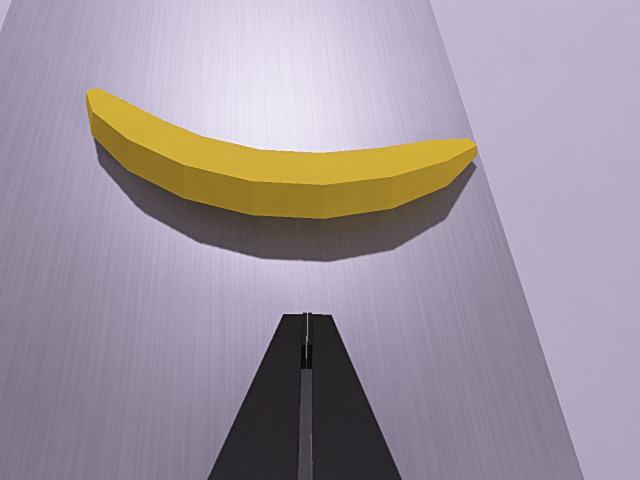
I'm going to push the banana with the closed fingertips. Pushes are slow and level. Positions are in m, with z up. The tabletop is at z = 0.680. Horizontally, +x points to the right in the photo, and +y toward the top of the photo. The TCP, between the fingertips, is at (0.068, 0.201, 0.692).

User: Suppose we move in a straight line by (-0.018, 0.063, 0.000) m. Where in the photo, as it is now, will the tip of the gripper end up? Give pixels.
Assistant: (266, 173)

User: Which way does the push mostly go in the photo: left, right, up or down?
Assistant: up

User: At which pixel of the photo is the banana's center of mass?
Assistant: (264, 165)

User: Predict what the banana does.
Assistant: It slides along with almost no turn.
